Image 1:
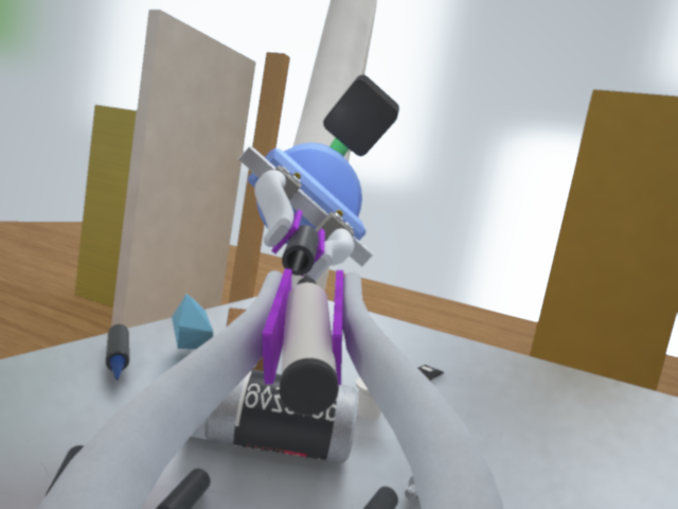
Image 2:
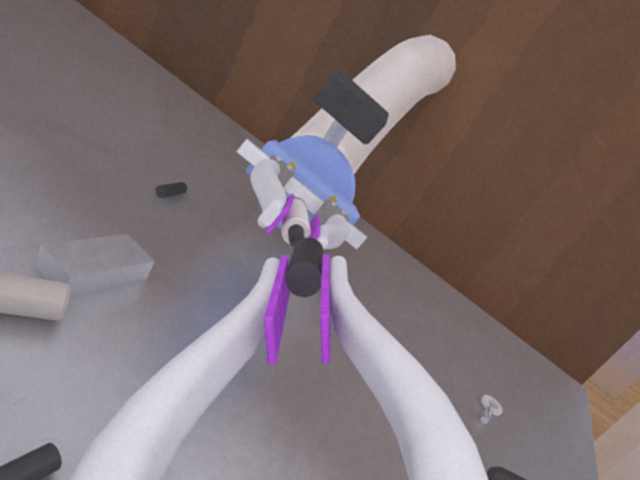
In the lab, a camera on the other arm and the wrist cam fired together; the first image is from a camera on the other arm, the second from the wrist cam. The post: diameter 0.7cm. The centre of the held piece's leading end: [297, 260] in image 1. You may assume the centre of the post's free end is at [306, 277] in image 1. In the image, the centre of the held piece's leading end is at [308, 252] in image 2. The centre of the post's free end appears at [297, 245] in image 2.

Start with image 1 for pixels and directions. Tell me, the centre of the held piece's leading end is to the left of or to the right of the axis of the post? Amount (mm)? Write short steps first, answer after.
Leading end at [297, 260], post at [306, 277]
Gap along the axis ≈ 9.2 mm
Pushed straight on, it lands at [297, 270]
Its miss has a component of 9.3 px left
Scale that way ≈ 3.06 px/mm
Offset = 9.3 / 3.06 = 3.0 mm
Answer: left, 3.0 mm

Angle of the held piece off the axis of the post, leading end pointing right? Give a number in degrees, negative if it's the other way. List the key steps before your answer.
Leading end at [297, 260]
20 mm back along its center line: [302, 245]
If it were straight, that would be at [298, 243]
The difference has a component of 4.5 px right
At about 2.62 px/mm, that's 4.5 / 2.62 = 1.7 mm
Its rear end leans asin(1.7 / 20) = 5° that way, so its leading end points left
Answer: -5

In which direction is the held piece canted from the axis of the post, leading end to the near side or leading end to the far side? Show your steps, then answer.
Leading end at [297, 260]
20 mm back along its center line: [302, 245]
If it were straight, that would be at [298, 243]
The difference has a component of 1.9 px to the far side
At about 2.49 px/mm, that's 1.9 / 2.49 = 0.8 mm
Its rear end leans asin(0.8 / 20) = 2° that way, so its leading end points to the near side
Answer: near side

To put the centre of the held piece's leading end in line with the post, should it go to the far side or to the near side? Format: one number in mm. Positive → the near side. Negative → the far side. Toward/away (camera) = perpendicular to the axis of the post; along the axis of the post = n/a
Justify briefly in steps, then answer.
Image 1: leading end at [297, 260], post at [306, 277]
Image 2: leading end at [308, 252], post at [297, 245]
Let g be the gap along the axis, d the offset away from image 1's camera, and s the offset to the right in image 1
s ≈ -3.0 mm
In image 1 it looks 5.8 mm out along the axis: 0.36 g - 0.93 d - 0.02 s = 5.8
In image 2 it looks 2.7 mm out along the axis: 0.29 g + 0.72 d - 0.63 s = 2.7
Solving: g = 9.2 mm, d = -2.6 mm
Answer: -2.6
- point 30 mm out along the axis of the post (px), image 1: [306, 248]
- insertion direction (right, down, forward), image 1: [0.07, 0.32, -0.94]
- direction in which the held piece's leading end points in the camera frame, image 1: [-0.02, 0.28, -0.96]
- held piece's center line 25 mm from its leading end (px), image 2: [304, 274]
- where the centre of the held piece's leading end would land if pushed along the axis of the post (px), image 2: [307, 244]
